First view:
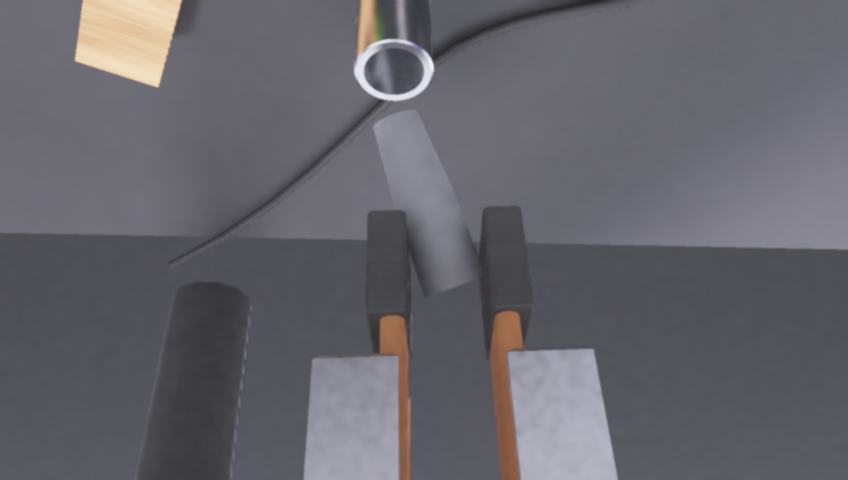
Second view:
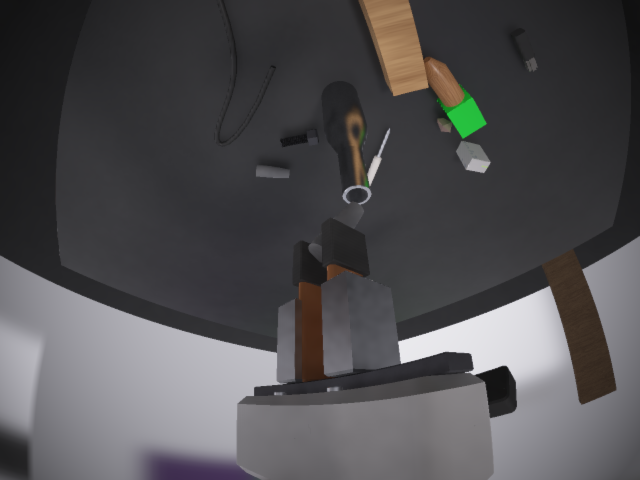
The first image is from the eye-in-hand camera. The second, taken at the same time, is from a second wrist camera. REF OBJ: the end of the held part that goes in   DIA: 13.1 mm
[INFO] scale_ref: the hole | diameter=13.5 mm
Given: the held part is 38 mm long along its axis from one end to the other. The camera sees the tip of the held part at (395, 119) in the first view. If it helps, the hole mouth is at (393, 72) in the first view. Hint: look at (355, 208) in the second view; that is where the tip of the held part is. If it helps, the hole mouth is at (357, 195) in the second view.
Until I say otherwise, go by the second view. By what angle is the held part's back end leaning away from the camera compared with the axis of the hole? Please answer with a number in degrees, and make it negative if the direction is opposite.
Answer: -12

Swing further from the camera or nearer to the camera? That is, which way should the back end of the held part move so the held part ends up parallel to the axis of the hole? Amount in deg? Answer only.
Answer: Further, 12°

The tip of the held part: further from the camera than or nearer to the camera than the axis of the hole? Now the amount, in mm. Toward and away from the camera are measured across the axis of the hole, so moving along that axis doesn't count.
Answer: Nearer, 2 mm

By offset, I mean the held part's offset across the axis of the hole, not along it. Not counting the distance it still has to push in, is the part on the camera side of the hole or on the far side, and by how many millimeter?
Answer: On the camera side, 2 mm.

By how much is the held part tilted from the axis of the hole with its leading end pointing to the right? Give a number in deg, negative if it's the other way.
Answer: +33

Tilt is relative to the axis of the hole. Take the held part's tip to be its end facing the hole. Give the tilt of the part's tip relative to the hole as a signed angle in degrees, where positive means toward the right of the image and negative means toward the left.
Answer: +33°

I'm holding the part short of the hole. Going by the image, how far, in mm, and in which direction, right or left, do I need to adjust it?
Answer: 2 mm, right

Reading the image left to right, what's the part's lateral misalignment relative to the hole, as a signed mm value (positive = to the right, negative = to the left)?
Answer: -2 mm

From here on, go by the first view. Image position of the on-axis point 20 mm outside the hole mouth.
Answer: (394, 139)

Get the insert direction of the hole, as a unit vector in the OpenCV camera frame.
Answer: [-0.03, -0.82, 0.57]

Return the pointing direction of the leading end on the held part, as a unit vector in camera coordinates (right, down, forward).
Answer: [-0.34, -0.94, 0.07]

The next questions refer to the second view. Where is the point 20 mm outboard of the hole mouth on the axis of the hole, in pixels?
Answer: (361, 221)

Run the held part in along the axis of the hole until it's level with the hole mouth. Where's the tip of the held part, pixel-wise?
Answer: (353, 194)

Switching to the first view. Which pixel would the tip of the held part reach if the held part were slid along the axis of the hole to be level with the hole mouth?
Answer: (395, 81)

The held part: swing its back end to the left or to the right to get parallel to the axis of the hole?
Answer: Left

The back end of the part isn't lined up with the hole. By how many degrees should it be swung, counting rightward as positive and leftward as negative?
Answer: -19°
